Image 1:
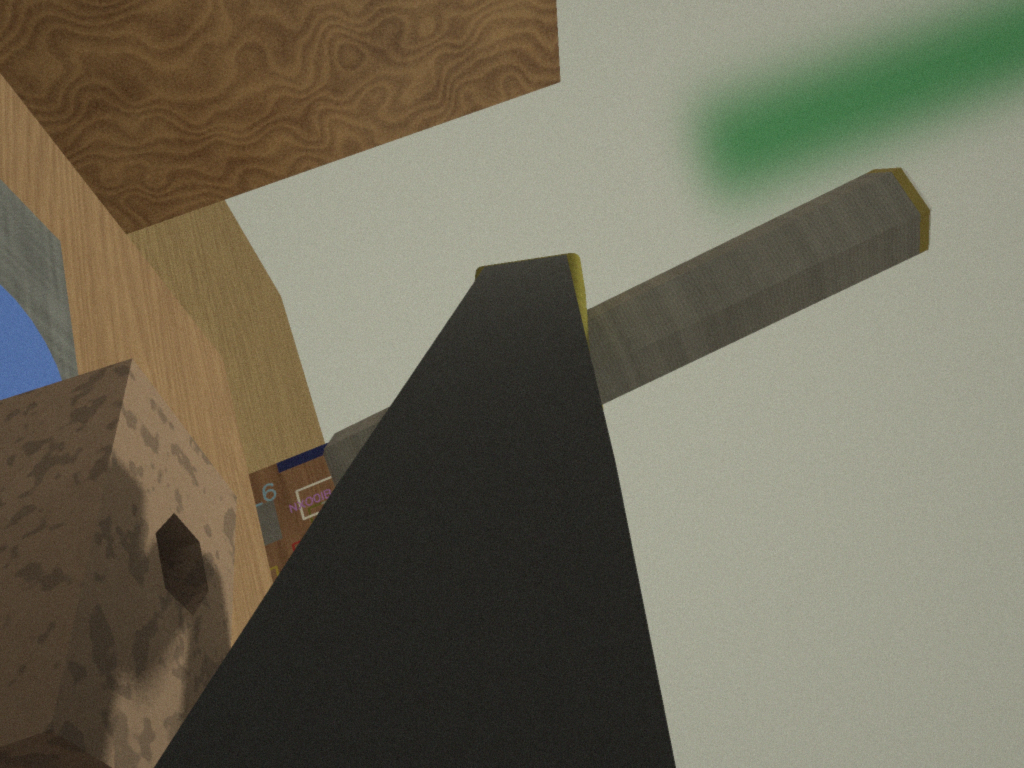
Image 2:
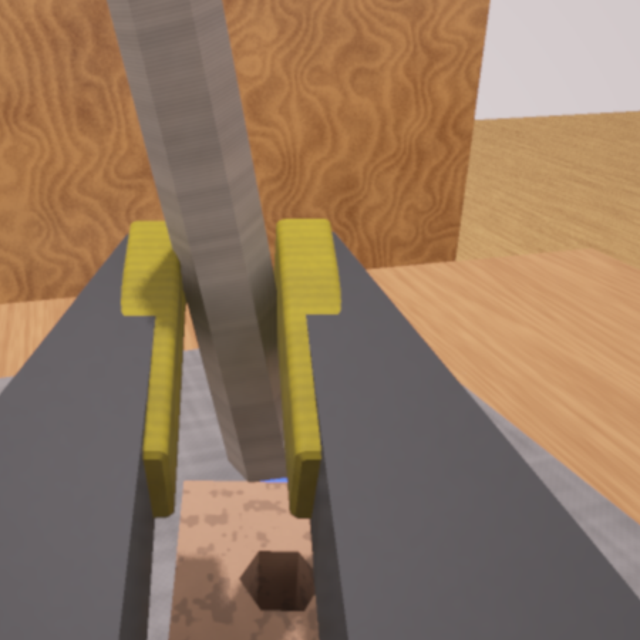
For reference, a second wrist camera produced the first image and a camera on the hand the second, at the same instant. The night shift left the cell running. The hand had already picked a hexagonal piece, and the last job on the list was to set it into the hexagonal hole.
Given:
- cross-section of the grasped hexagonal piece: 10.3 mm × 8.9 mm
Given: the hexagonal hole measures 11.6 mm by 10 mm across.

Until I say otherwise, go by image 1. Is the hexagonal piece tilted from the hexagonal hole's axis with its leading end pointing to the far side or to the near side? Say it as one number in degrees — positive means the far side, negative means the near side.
+9
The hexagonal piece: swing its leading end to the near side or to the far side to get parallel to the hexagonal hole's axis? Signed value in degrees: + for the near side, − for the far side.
+9
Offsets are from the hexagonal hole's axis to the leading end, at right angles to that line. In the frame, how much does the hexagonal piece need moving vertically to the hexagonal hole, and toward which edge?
3.4 mm, toward the bottom edge
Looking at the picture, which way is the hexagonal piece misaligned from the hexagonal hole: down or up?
Up
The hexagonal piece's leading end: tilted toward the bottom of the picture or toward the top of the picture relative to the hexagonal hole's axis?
down
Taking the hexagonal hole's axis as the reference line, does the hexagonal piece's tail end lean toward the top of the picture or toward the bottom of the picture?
up
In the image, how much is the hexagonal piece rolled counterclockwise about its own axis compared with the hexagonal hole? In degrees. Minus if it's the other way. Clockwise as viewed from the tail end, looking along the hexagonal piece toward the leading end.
+1
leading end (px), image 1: (345, 476)
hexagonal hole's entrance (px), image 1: (183, 563)
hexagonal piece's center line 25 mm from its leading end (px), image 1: (547, 379)
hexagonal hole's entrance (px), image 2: (280, 579)
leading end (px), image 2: (268, 458)
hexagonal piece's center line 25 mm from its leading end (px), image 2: (230, 291)
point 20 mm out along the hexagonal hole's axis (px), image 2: (285, 469)
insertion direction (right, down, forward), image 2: [0.02, 0.88, 0.48]
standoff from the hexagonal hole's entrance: 19.4 mm
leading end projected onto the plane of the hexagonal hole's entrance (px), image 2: (264, 563)
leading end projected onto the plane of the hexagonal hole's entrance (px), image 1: (176, 532)
